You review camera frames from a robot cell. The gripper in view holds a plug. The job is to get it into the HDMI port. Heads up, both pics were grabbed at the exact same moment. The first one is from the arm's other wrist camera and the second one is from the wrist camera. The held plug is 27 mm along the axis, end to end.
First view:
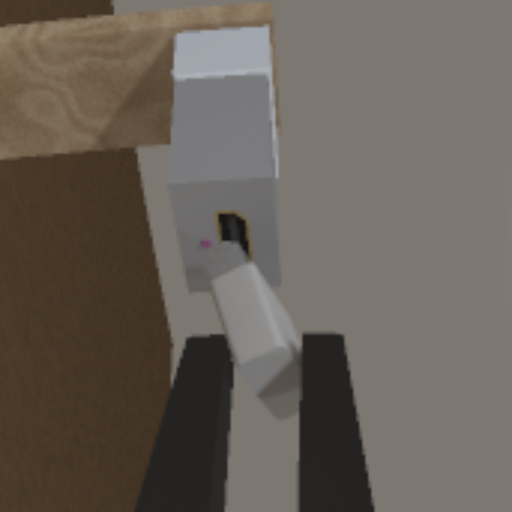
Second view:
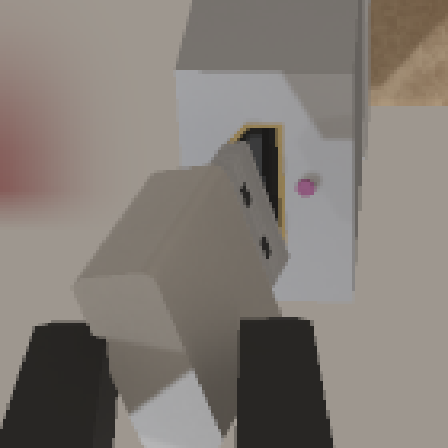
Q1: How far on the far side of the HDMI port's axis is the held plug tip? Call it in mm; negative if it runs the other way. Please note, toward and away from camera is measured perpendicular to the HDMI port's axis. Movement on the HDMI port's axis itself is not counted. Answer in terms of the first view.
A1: 1.1
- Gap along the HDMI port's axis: 4.5 mm
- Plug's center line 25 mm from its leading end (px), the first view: (276, 373)
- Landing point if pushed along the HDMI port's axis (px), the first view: (236, 244)
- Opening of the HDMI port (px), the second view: (256, 185)
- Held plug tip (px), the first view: (237, 263)
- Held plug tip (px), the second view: (249, 200)

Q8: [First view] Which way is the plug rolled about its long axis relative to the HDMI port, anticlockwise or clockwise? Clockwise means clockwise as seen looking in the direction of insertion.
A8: Anticlockwise
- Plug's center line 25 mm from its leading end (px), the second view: (158, 349)
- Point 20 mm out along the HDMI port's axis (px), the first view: (236, 329)
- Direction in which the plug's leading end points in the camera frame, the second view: [0.26, -0.55, 0.79]
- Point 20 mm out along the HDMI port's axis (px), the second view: (238, 302)
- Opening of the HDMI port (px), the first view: (234, 240)
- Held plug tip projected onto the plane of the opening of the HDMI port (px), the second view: (253, 176)
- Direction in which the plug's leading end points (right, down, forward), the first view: [-0.35, -0.72, 0.60]

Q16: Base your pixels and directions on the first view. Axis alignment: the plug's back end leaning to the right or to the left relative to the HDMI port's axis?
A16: Right

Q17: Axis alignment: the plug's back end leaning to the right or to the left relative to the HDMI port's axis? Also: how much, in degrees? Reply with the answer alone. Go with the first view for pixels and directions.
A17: Right, 14 degrees
